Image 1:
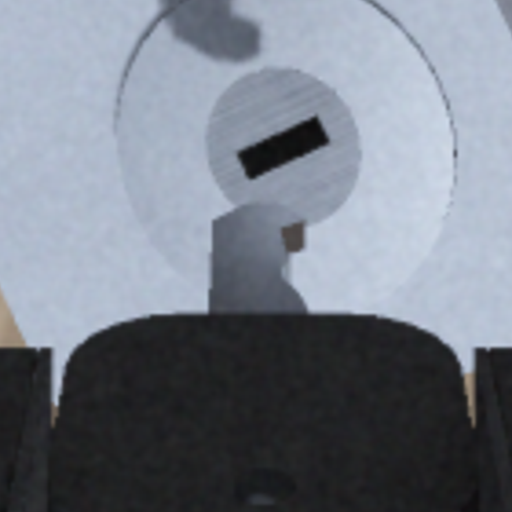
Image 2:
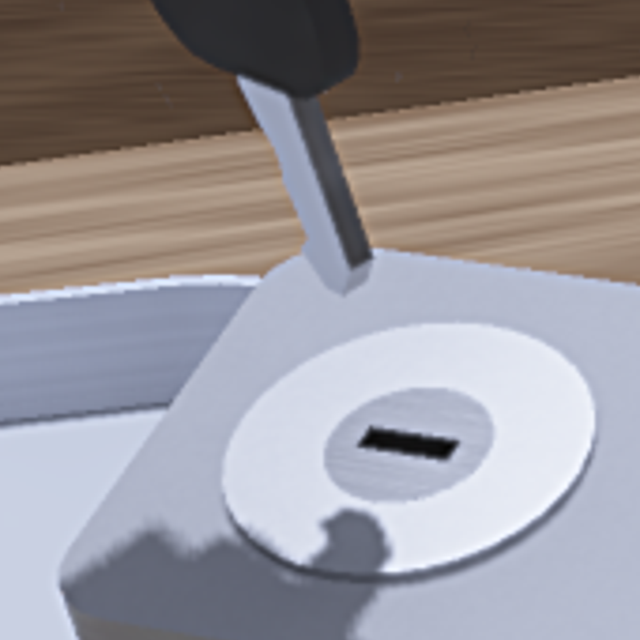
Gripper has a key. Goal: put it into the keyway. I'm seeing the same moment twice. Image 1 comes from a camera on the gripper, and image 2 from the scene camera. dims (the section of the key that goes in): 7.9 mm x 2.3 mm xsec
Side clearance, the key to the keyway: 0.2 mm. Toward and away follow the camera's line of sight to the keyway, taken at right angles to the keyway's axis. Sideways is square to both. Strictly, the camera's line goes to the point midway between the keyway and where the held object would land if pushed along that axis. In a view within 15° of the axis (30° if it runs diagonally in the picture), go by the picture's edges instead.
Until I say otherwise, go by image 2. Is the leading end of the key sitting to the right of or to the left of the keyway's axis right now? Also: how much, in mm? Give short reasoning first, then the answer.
Leading end at (346, 285), keyway at (408, 444)
Gap along the axis ≈ 16.2 mm
Pushed straight in, it lands at (390, 439)
Its miss has a component of 17.0 px left
Scale that way ≈ 12.58 px/mm
Offset = 17.0 / 12.58 = 1.4 mm
Answer: left, 1.4 mm

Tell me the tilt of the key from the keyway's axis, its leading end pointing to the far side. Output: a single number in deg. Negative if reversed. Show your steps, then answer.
Leading end at (346, 285)
20 mm back along its center line: (265, 60)
If it were straight, that would be at (289, 80)
The difference has a component of 29.8 px to the far side
At about 7.57 px/mm, that's 29.8 / 7.57 = 3.9 mm
Its rear end leans asin(3.9 / 20) = 11° that way, so its leading end points to the near side
Answer: -11

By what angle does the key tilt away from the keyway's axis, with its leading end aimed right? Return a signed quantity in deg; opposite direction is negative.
4

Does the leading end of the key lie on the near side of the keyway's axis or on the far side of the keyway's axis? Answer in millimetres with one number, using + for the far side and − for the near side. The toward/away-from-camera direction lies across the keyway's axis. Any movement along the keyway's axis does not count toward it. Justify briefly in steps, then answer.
Image 2: leading end at (346, 285), keyway at (408, 444)
Image 1: leading end at (263, 217), keyway at (283, 147)
Let g be the gap along the axis, d the offset away from image 2's camera, and s the offset to the right in image 2
s ≈ -1.3 mm
In image 2 it looks 13.2 mm out along the axis: 0.77 g + 0.64 d = 13.2
In image 1 it looks 1.1 mm across the axis (right is positive): 1.0 d + 0.01 s = 1.1
Solving: g = 16.2 mm, d = 1.1 mm
Answer: 1.1

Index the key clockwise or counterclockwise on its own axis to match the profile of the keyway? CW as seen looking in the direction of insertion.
counterclockwise

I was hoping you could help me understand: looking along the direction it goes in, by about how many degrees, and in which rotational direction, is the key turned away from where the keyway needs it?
28° clockwise
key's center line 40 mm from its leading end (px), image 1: (263, 507)
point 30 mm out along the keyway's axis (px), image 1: (203, 300)
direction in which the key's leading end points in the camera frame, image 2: [0.22, 0.83, 0.51]
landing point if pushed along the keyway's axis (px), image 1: (301, 141)
